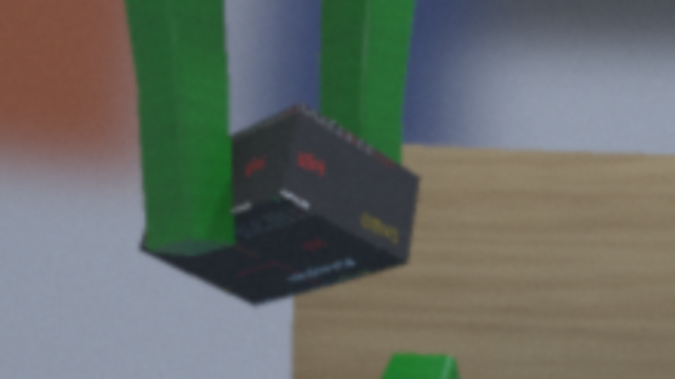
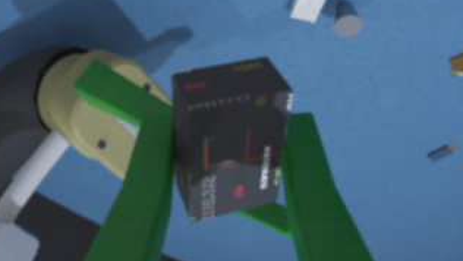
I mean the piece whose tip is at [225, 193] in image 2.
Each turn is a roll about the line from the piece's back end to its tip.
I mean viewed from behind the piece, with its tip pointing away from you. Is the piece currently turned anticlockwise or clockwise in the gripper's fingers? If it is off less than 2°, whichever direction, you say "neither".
Anticlockwise

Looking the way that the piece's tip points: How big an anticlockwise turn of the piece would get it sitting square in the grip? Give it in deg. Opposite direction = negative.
-20

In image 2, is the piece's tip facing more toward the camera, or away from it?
Away

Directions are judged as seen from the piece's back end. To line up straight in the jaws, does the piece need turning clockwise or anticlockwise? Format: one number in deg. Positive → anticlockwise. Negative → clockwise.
-20

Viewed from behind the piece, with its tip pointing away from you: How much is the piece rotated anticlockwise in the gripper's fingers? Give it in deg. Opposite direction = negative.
20
